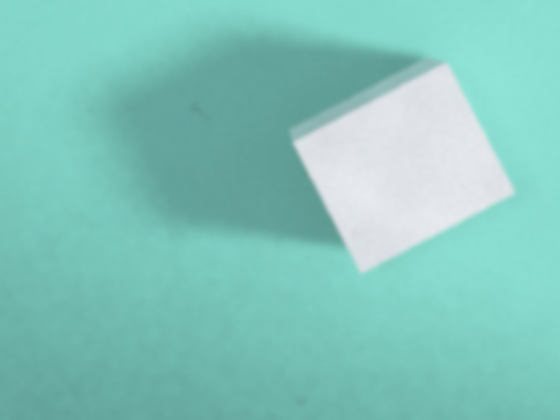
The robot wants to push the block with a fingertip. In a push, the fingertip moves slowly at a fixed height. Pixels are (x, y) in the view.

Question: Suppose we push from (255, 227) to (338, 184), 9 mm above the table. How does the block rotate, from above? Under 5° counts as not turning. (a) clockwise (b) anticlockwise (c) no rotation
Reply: c
